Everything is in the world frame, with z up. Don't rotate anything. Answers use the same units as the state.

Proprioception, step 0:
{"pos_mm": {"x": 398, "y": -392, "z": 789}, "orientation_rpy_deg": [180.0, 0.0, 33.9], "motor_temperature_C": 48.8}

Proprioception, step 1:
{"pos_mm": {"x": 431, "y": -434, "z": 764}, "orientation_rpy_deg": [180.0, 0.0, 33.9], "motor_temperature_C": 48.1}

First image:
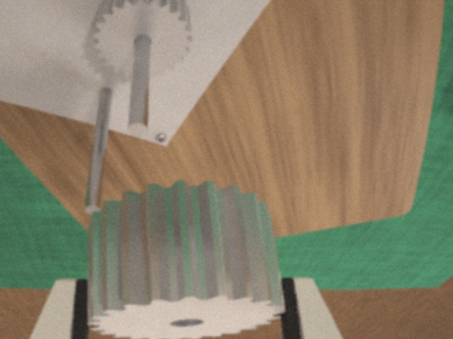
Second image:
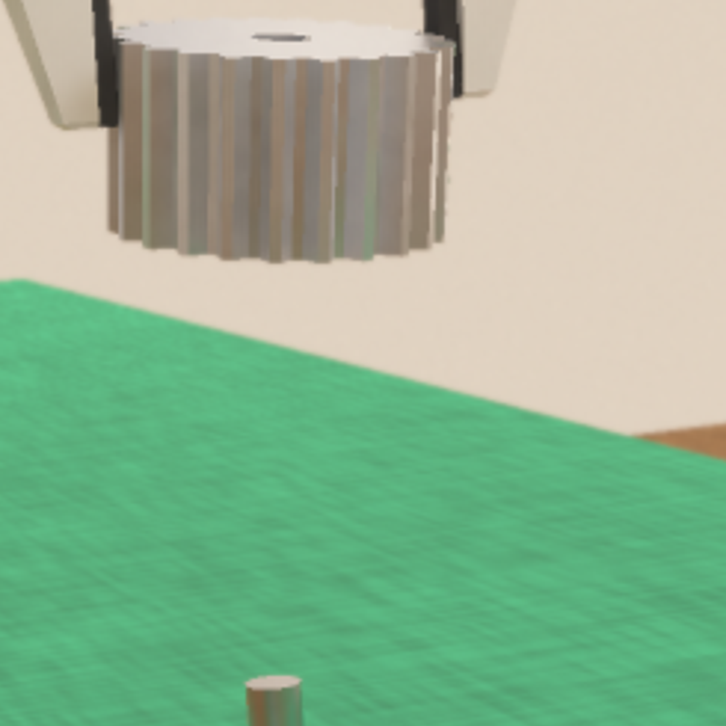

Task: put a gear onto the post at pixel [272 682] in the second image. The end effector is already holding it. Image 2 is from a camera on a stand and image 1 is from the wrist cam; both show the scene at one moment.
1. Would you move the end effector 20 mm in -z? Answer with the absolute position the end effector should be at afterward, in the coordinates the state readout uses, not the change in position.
{"x": 431, "y": -434, "z": 744}
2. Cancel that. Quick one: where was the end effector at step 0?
{"x": 398, "y": -392, "z": 789}
